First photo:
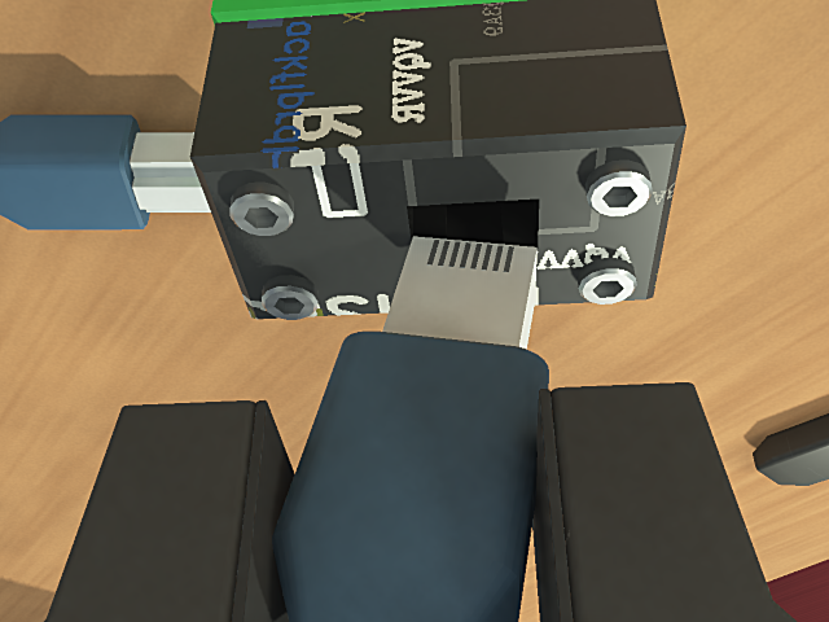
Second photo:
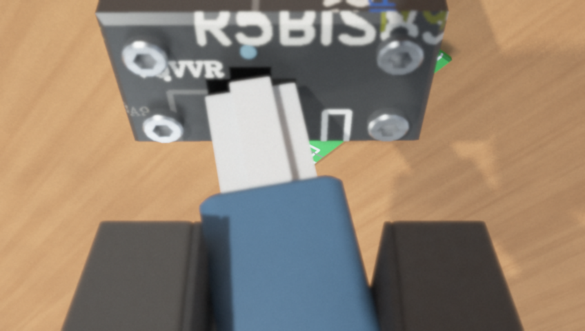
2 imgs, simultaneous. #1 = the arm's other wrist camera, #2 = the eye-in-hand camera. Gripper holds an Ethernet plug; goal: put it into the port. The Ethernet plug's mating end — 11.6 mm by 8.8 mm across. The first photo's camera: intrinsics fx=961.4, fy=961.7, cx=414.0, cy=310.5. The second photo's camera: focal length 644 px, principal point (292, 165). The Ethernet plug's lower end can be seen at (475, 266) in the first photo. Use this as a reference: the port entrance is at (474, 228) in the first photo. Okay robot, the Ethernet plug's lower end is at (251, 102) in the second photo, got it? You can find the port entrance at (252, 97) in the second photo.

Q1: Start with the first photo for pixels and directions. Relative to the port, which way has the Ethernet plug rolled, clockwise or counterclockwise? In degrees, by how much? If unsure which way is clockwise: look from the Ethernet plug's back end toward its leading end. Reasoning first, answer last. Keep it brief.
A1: Across its leading end, its midline runs from (415, 261) to (536, 272)
Matched to the port, that would run from (415, 261) to (536, 272)
So it's rolled about 0°
Answer: 0°
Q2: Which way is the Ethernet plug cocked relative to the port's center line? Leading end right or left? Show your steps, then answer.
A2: Leading end at (475, 266)
30 mm back along its center line: (409, 535)
If it were straight, that would be at (490, 572)
The difference has a component of 77.6 px left
At about 13.32 px/mm, that's 77.6 / 13.32 = 5.8 mm
Its back end leans asin(5.8 / 30) = 11° that way, so its leading end points right
Answer: Right
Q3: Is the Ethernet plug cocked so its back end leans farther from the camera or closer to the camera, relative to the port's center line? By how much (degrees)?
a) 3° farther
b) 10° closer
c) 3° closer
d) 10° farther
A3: b
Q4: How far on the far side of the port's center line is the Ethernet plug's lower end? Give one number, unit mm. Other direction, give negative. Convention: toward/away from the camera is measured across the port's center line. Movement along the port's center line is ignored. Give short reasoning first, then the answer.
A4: The first photo: leading end at (475, 266), port at (474, 228)
The second photo: leading end at (251, 102), port at (252, 97)
Let g be the gap along the axis, d the offset away from the first photo's camera, and s the offset to the right in the first photo
s ≈ 0.0 mm
In the first photo it looks 3.6 mm out along the axis: 0.76 g + 0.65 d = 3.6
In the second photo it looks 0.8 mm out along the axis: 0.73 g - 0.69 d + 0.06 s = 0.8
Solving: g = 3.0 mm, d = 2.0 mm
Answer: 2.0
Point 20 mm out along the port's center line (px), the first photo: (483, 411)
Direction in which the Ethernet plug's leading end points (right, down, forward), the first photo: [0.21, -0.69, 0.69]
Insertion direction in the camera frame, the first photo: [0.00, -0.81, 0.59]
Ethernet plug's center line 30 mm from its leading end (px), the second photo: (295, 323)
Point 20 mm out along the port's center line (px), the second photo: (246, 218)
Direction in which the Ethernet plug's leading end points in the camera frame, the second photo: [-0.19, -0.87, 0.45]
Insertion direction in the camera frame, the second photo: [0.00, -0.79, 0.61]
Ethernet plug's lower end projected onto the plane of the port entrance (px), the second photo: (251, 86)
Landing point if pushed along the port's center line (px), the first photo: (474, 242)
